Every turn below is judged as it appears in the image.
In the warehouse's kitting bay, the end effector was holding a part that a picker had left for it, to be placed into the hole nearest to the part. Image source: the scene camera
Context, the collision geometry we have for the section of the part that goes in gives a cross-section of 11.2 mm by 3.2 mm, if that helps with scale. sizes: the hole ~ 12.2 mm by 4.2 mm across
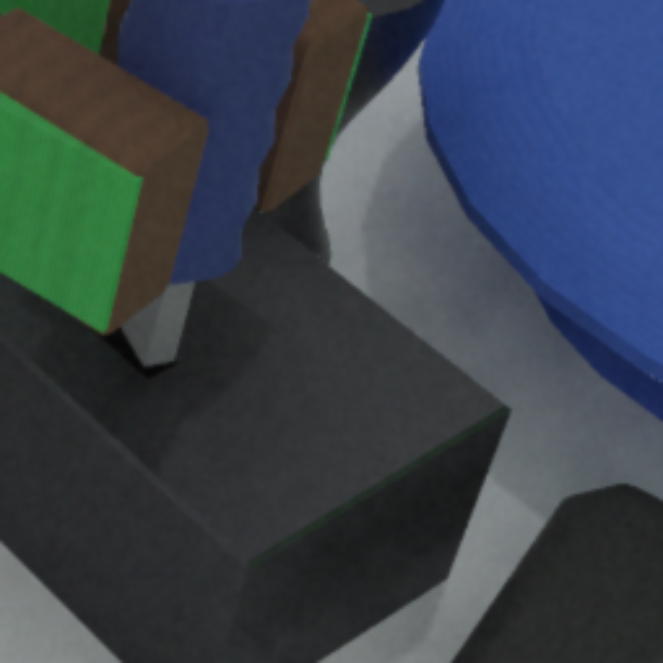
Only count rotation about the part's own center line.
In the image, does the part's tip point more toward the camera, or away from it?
away

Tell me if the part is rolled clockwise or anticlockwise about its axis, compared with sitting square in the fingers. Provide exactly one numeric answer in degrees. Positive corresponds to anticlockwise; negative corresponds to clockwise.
-29

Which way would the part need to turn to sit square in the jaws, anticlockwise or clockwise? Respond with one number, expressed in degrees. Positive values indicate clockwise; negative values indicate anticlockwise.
-29
